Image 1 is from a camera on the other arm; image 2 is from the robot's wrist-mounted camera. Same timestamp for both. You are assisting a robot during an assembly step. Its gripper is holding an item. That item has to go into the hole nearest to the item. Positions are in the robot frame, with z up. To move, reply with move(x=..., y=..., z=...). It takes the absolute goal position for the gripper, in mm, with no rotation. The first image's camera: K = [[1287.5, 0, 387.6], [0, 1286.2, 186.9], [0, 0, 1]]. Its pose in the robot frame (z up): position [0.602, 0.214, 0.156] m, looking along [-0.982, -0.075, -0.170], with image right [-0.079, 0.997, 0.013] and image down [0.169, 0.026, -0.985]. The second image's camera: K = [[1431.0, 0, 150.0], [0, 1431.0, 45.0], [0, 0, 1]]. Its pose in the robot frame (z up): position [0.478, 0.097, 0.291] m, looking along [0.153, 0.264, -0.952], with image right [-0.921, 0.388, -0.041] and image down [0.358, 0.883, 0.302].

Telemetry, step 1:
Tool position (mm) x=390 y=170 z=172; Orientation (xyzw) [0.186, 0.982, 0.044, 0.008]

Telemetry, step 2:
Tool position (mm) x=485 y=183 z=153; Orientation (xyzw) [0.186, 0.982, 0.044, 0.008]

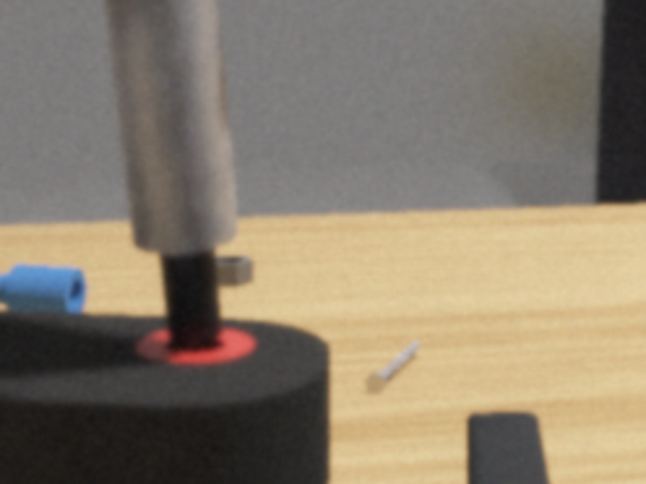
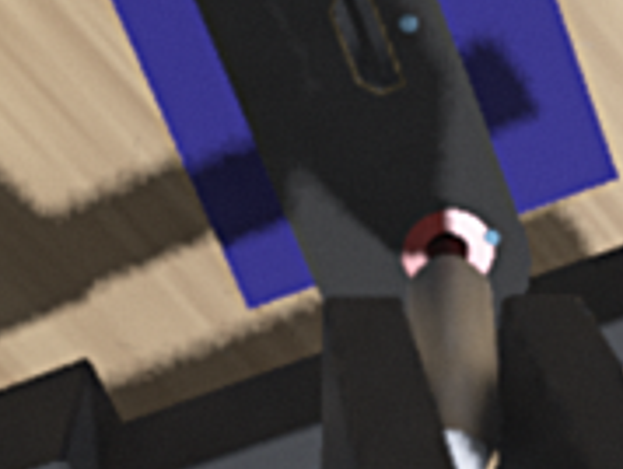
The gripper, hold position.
move(x=485, y=183, z=153)

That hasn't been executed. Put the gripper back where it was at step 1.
move(x=390, y=170, z=172)

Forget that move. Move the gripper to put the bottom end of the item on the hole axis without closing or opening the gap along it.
move(x=485, y=183, z=153)
